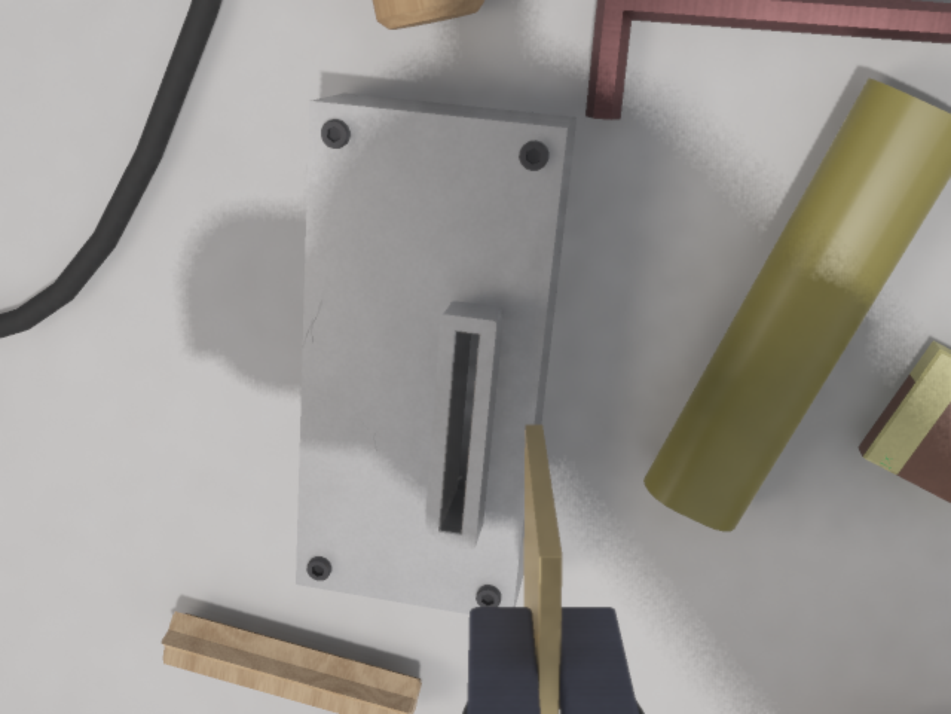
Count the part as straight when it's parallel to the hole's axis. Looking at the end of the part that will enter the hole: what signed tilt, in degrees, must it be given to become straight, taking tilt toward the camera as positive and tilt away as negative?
3°

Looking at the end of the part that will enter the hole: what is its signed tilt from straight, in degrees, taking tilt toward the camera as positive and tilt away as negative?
-3°

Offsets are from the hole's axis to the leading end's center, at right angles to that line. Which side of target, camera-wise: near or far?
Far.

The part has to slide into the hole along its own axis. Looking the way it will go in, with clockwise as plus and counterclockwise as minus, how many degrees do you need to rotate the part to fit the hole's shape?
+5°

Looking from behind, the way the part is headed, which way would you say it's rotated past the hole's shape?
Counterclockwise.

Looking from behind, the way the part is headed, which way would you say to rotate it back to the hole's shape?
Clockwise.

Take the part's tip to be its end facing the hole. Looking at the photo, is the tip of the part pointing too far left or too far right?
It's pointing too far left.

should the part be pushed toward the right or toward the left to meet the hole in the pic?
toward the left

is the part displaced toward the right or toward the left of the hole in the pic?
toward the right
